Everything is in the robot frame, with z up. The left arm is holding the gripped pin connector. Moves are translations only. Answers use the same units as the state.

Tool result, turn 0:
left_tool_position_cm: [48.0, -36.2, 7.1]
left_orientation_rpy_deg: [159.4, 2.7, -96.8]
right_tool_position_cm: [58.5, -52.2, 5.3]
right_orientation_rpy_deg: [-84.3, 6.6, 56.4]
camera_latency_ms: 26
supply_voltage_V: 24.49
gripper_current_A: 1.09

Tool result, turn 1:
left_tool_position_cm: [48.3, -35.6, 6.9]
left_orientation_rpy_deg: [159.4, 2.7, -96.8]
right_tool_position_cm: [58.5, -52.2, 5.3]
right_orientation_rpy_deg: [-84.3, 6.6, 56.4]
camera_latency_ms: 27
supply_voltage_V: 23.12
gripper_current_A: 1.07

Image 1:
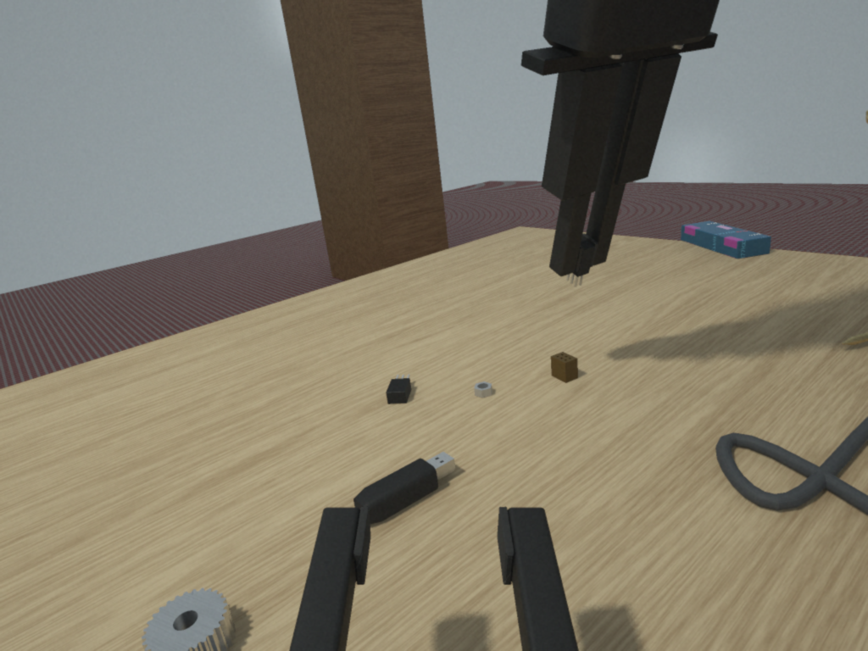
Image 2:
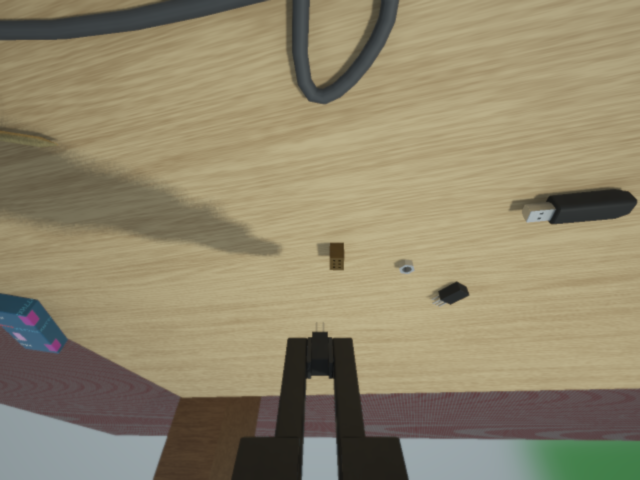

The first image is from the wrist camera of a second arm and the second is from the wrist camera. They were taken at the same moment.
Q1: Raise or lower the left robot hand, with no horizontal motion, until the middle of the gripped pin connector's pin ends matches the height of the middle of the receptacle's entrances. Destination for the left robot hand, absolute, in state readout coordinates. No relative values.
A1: [48.3, -35.6, 2.5]

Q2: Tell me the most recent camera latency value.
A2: 27 ms
